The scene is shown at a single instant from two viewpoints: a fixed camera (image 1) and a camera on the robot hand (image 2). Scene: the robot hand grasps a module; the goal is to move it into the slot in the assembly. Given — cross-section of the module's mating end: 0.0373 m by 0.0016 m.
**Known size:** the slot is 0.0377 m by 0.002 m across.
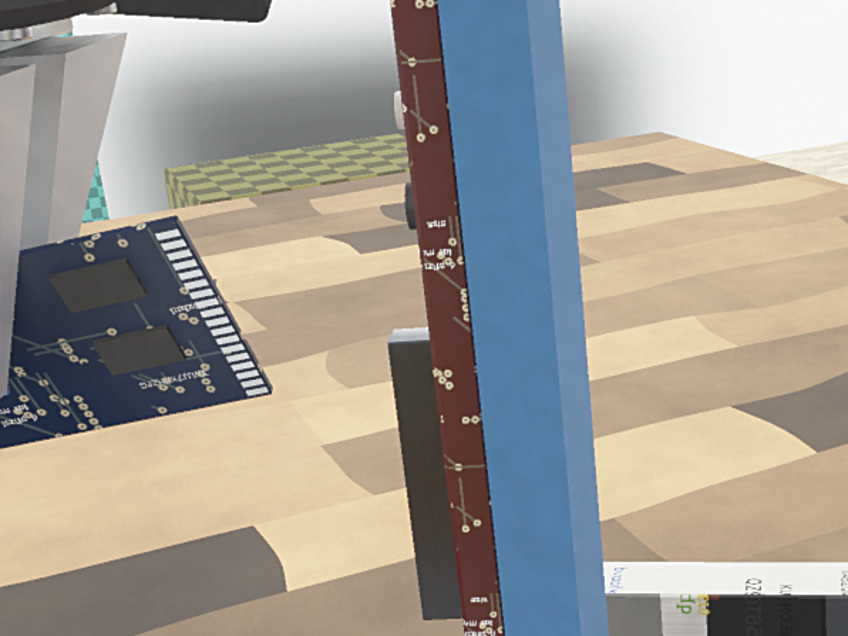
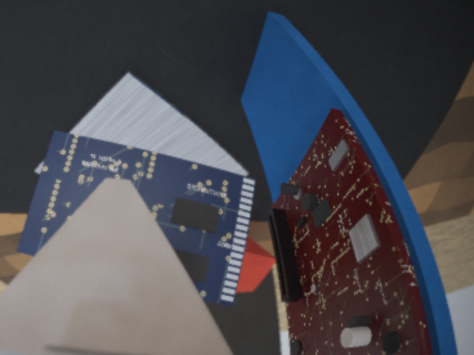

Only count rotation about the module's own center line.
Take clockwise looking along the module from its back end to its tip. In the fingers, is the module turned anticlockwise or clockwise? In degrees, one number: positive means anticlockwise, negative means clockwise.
-24
